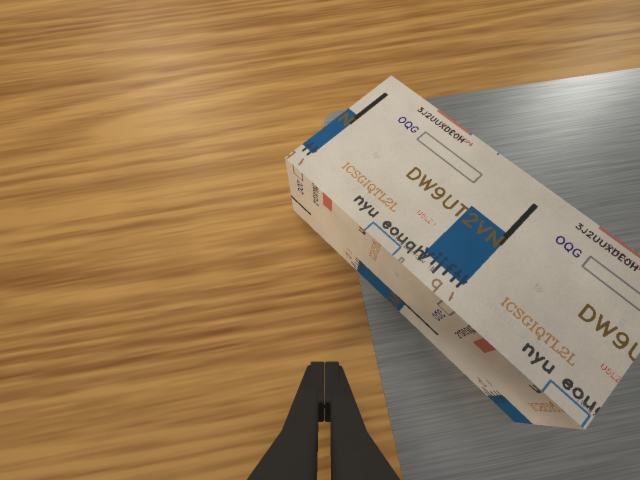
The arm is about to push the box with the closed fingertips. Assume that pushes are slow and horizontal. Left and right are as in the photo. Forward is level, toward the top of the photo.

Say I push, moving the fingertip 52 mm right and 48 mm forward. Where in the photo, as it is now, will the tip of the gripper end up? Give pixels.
[423, 271]

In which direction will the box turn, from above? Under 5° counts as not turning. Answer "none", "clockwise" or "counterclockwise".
none
